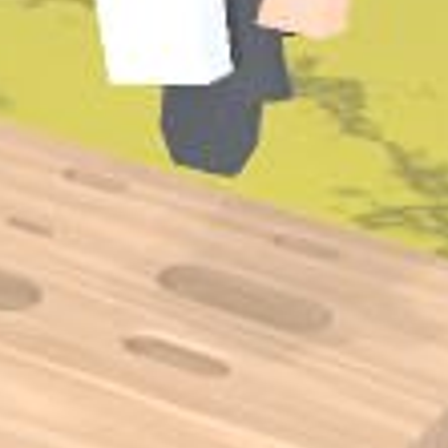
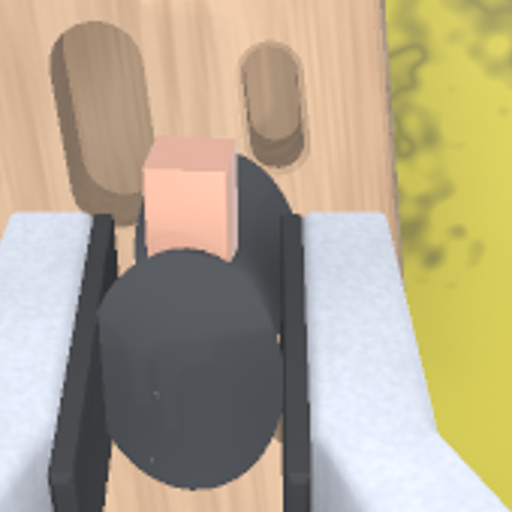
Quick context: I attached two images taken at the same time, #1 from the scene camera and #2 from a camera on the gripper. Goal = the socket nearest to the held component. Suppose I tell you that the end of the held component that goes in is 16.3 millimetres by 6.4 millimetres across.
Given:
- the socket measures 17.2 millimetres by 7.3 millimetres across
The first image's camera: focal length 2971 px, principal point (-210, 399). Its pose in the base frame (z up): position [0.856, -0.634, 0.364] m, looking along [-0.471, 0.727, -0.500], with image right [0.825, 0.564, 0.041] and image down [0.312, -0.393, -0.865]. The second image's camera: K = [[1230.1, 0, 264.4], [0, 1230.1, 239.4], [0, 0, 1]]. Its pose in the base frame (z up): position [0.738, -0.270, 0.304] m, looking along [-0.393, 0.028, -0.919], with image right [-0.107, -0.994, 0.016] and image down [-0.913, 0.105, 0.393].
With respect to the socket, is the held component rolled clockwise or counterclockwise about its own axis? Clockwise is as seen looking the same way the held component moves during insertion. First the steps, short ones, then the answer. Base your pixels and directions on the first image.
Across its tip, its midline runs from (174, 159) to (236, 175)
Matched to the socket, that would run from (172, 159) to (238, 174)
So it's rolled about 6° clockwise
So: Clockwise

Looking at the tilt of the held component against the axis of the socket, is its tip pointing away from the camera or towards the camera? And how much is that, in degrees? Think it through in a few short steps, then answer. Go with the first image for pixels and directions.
If it were straight, the held component would be seen about 65° from end-on
It's seen about 74° from end-on
Its back end leans 74 - 65 = 9° away from the camera, so its tip points towards the camera
So: 9° towards

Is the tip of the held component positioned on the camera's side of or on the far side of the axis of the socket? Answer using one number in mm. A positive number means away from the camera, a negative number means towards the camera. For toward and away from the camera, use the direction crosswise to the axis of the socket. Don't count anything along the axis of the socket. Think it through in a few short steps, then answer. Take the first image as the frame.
The first image: tip at (205, 167), socket at (177, 352)
The second image: tip at (233, 203), socket at (273, 110)
Let g be the gap along the axis, d the offset away from the first image's camera, and s the offset to the right in the first image
s ≈ 0.8 mm
In the first image it looks 28.0 mm out along the axis: 0.88 g + 0.48 d = 28.0
In the second image it looks -5.4 mm across the axis (right is positive): -0.9 d - 0.44 s = -5.4
Solving: g = 28.8 mm, d = 5.6 mm
So: 5.6

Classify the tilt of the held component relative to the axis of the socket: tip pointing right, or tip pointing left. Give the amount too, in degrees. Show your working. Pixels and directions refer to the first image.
Tip at (205, 167)
10 mm back along its center line: (211, 102)
If it were straight, that would be at (213, 106)
The difference has a component of 1.5 px left
At about 6.81 px/mm, that's 1.5 / 6.81 = 0.2 mm
Its back end leans asin(0.2 / 10) = 1° that way, so its tip points right
So: 1° right

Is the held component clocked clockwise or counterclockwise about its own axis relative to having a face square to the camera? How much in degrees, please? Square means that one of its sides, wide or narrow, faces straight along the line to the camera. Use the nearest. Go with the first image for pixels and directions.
31° clockwise
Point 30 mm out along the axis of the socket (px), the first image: (198, 175)
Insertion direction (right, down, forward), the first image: [-0.04, 0.87, 0.50]
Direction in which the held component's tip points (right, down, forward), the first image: [-0.04, 0.93, 0.37]
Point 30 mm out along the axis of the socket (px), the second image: (279, 189)
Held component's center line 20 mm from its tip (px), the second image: (208, 294)
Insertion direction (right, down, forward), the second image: [-0.02, -0.39, 0.92]
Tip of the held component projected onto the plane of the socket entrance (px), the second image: (234, 125)
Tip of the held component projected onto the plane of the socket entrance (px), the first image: (184, 336)

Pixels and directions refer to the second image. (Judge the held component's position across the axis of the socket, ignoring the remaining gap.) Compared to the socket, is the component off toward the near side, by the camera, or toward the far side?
Toward the far side, 2.0 mm.

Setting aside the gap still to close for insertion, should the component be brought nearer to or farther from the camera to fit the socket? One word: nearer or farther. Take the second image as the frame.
nearer
